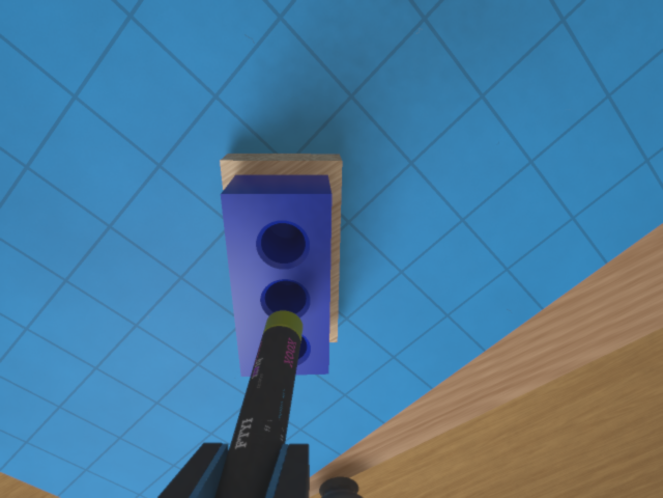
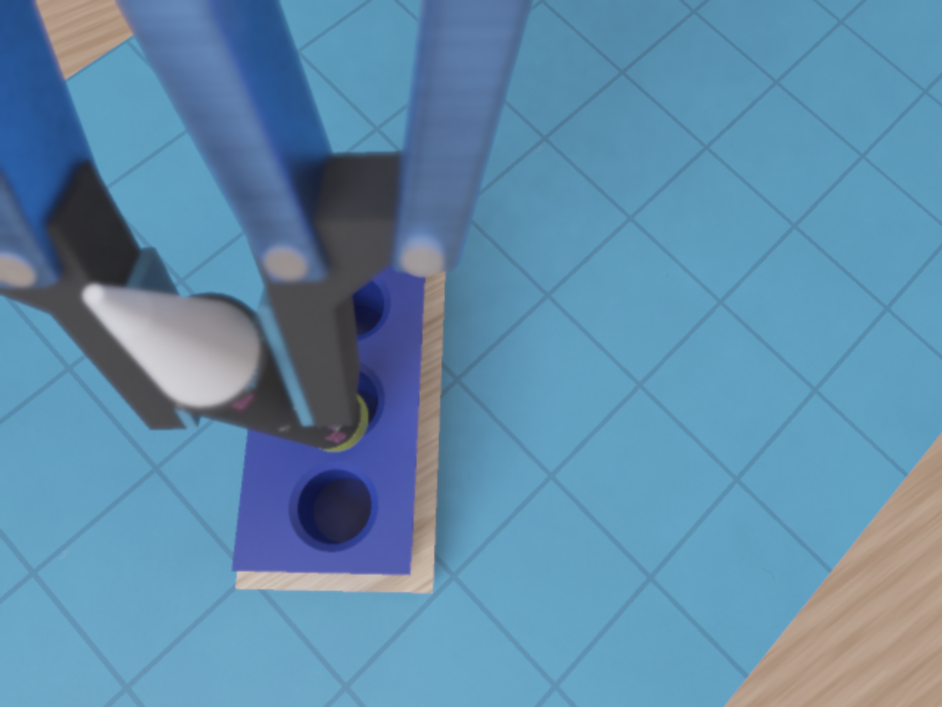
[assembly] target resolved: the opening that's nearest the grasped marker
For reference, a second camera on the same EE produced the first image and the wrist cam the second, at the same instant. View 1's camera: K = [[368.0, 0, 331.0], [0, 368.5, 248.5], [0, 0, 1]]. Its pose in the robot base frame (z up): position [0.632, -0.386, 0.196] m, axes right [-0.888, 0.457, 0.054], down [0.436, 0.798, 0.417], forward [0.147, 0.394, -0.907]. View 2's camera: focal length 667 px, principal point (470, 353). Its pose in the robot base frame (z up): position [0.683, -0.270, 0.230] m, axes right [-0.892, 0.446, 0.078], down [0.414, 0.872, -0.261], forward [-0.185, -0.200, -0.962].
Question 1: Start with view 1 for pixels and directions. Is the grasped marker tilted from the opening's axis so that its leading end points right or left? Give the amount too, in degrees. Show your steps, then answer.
Leading end at (284, 324)
50 mm back along its center line: (262, 424)
If it were straight, that would be at (275, 417)
The difference has a component of 12.3 px left
At about 3.12 px/mm, that's 12.3 / 3.12 = 3.9 mm
Its tail end leans asin(3.9 / 50) = 4° that way, so its leading end points right
Final answer: 4 degrees right

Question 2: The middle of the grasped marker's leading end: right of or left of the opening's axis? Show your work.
Leading end at (284, 324), opening at (285, 301)
Gap along the axis ≈ 8.5 mm
Pushed straight in, it lands at (286, 313)
Its miss has a component of 1.9 px right
Scale that way ≈ 2.18 px/mm
Offset = 1.9 / 2.18 = 0.9 mm
Final answer: Right

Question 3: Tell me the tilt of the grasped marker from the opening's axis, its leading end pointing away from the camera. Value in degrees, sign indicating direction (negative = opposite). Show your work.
Leading end at (284, 324)
50 mm back along its center line: (262, 424)
If it were straight, that would be at (275, 417)
The difference has a component of 8.1 px away from the camera
At about 2.22 px/mm, that's 8.1 / 2.22 = 3.6 mm
Its tail end leans asin(3.6 / 50) = 4° that way, so its leading end points toward the camera
Final answer: -4

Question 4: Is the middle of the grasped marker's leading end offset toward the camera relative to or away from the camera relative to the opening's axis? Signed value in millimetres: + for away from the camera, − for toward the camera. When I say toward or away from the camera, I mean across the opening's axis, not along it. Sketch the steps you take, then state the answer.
View 1: leading end at (284, 324), opening at (285, 301)
View 2: leading end at (336, 419), opening at (342, 400)
Let g be the gap along the axis, d the offset away from view 1's camera, and s the offset to the right in view 1
s ≈ 0.9 mm
In view 1 it looks 10.1 mm out along the axis: 0.54 g + 0.84 d = 10.1
In view 2 it looks -3.6 mm out along the axis: 0.22 g - 0.75 d - 0.62 s = -3.6
Solving: g = 8.5 mm, d = 6.6 mm
Final answer: 6.6

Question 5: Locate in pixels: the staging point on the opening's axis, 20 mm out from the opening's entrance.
(282, 327)

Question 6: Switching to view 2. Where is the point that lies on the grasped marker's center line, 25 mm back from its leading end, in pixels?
(312, 407)

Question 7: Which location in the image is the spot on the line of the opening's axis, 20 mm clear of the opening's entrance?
(333, 383)

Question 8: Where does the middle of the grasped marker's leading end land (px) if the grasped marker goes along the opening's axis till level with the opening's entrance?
(340, 424)
